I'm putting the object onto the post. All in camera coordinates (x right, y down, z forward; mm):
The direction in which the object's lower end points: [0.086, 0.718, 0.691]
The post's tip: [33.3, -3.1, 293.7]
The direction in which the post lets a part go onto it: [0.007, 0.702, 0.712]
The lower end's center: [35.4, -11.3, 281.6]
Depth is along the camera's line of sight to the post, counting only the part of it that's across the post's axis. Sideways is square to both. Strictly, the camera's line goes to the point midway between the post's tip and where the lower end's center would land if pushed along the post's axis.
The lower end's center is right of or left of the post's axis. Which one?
Right
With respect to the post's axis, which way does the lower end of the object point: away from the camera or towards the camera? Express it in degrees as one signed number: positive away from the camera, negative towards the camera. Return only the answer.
-1
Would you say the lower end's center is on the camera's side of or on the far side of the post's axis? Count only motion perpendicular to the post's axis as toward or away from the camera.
Camera's side
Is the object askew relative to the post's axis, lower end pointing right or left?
Right
